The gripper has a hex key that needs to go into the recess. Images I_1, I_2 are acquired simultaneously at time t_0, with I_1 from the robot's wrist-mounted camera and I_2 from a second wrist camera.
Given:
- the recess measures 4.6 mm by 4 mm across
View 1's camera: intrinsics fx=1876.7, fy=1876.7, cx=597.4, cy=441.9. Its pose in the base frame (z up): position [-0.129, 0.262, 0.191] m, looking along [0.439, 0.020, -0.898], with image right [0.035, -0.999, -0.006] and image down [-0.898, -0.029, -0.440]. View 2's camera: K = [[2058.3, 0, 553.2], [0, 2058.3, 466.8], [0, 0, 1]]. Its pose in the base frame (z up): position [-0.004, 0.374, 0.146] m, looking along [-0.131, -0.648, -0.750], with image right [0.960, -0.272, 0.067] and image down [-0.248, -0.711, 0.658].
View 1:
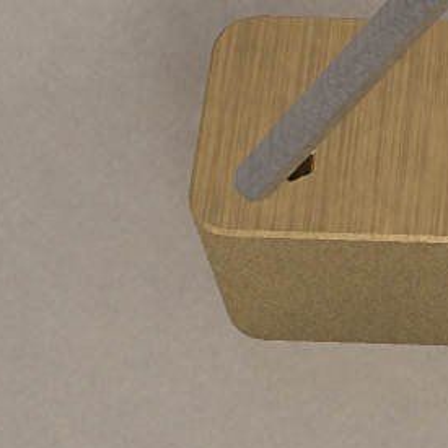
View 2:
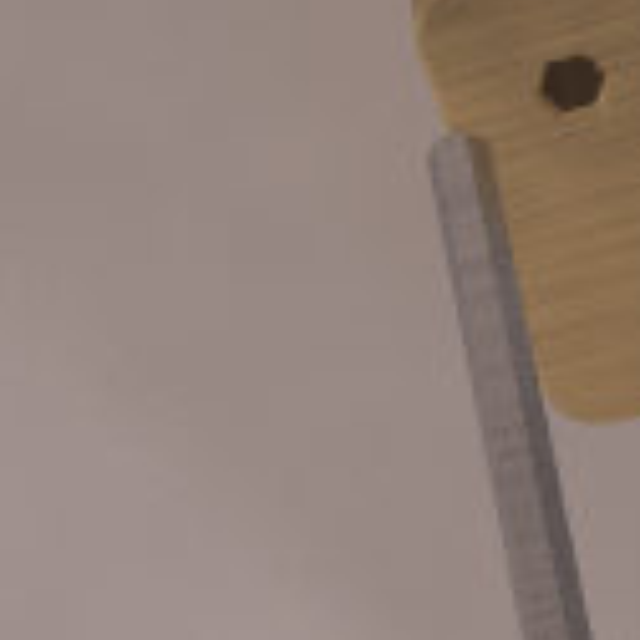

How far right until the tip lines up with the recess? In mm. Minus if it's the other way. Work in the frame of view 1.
4.9

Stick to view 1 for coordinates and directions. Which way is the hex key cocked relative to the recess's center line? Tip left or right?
Left

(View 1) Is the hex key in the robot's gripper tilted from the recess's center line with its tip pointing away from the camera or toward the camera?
Away

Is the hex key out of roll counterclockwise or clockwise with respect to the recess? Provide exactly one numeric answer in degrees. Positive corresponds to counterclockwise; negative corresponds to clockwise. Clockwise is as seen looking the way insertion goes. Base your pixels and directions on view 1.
3

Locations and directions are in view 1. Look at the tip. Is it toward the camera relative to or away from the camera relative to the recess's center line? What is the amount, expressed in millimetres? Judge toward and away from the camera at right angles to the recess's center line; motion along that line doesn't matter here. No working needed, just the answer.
6.7 mm toward
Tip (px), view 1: (250, 185)
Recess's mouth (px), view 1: (292, 160)
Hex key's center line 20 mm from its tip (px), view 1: (337, 91)
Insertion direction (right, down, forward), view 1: [0.01, 0.44, 0.90]
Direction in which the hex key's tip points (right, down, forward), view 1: [-0.55, 0.34, 0.76]
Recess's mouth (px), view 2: (573, 86)
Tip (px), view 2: (456, 145)
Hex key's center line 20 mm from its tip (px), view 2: (514, 429)
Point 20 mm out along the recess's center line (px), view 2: (598, 255)
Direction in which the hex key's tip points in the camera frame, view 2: [-0.20, -0.95, 0.26]
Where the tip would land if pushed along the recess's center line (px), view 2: (453, 89)
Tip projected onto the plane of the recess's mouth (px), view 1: (262, 222)
